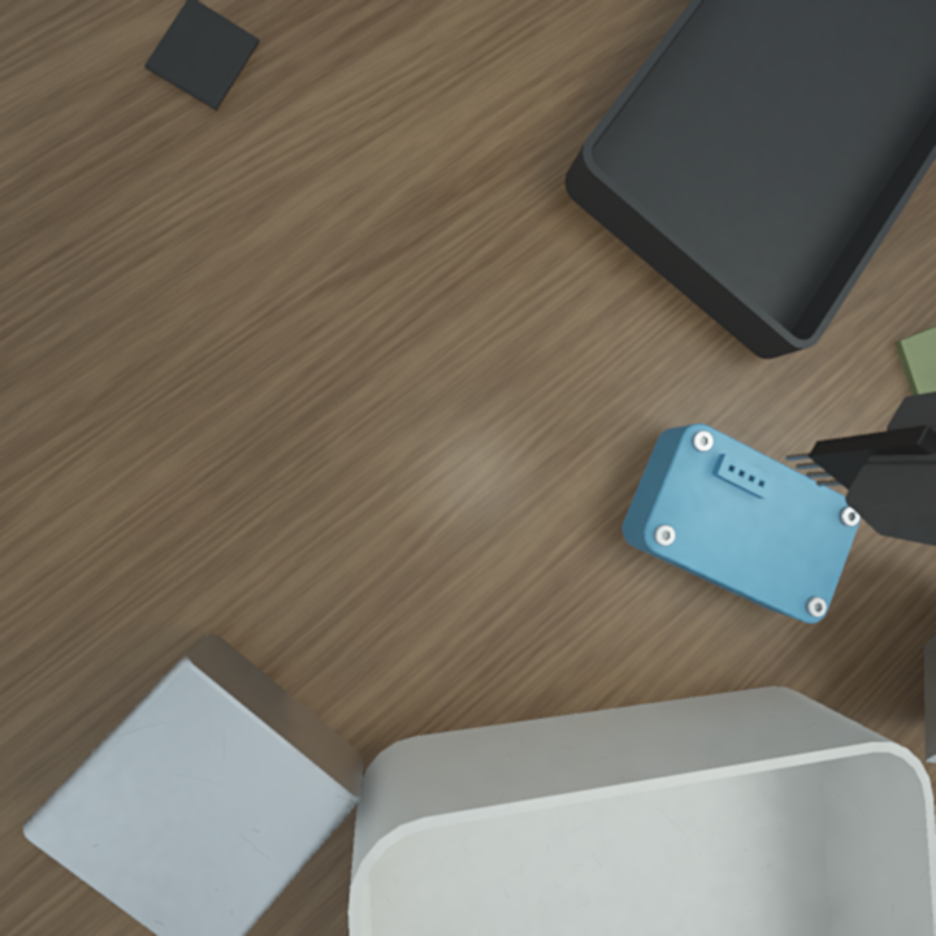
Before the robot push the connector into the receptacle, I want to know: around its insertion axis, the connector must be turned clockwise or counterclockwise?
Counterclockwise

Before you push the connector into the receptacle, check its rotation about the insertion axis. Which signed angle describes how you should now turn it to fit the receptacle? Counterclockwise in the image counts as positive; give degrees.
+12°

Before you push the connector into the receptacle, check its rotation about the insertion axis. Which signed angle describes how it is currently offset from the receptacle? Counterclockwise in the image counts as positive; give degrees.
-12°

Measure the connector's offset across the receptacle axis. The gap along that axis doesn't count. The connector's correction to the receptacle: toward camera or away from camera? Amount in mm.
Away from camera, 1 mm.

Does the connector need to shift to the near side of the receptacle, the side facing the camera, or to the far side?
far

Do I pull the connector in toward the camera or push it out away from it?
Push it out away from the camera, 1 mm.

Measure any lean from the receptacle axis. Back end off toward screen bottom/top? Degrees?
Toward screen top, 3°

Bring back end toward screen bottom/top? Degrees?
Toward screen bottom, 3°

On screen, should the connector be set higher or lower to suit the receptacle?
lower
